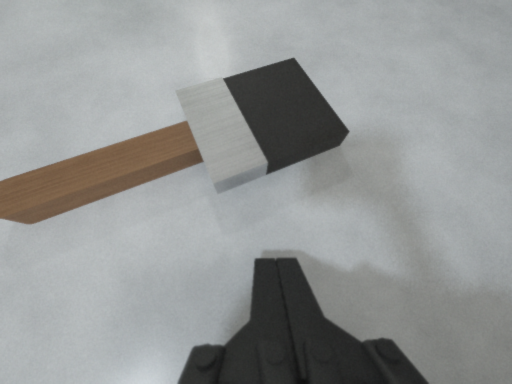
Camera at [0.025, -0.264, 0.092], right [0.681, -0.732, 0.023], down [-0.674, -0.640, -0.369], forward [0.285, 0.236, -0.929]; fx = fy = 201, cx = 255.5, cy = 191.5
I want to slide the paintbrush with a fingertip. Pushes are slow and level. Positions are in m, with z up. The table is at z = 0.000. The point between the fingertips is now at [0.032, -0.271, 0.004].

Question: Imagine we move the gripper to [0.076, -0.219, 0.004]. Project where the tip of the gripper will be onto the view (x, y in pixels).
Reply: [256, 134]

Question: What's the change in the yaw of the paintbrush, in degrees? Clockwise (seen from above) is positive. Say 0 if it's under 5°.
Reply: -18
